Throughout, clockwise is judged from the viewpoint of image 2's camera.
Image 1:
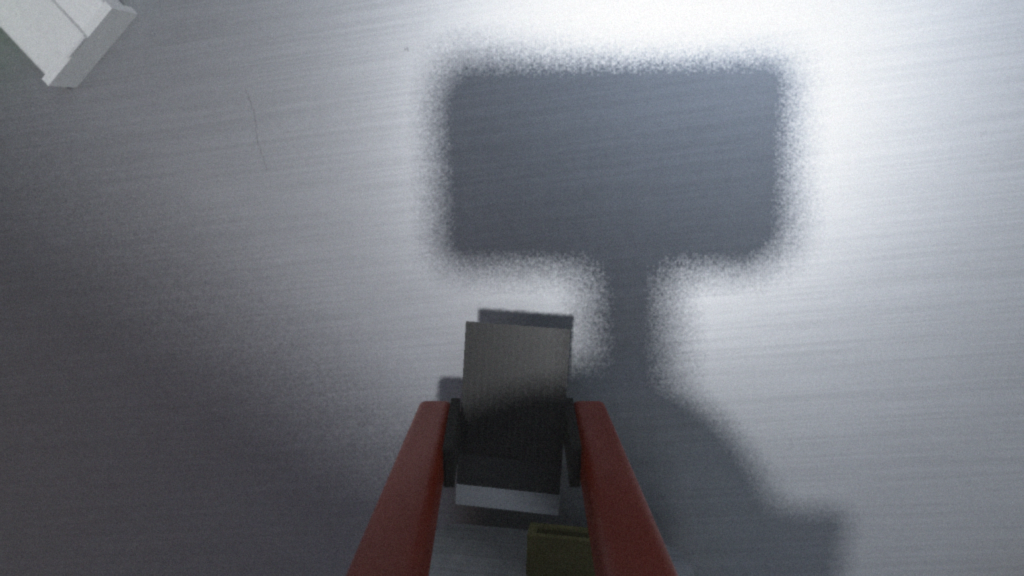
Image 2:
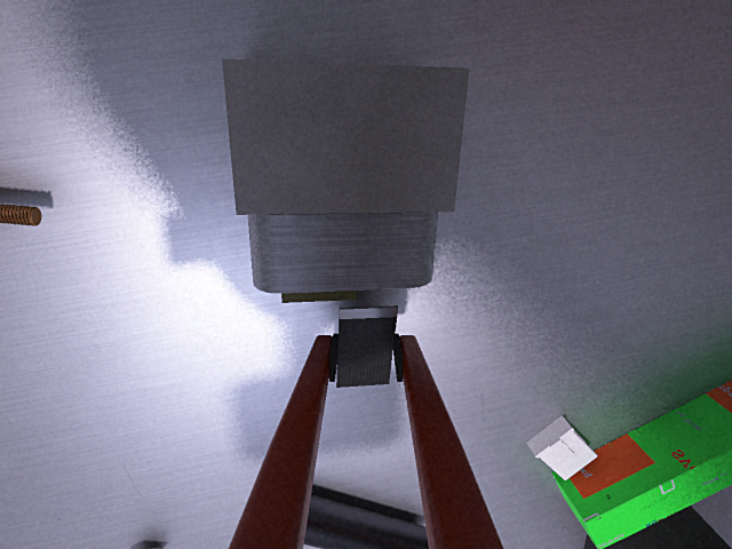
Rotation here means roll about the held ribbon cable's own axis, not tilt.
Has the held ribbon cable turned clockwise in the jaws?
No

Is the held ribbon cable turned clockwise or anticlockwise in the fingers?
Anticlockwise

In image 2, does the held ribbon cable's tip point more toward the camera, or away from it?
Toward
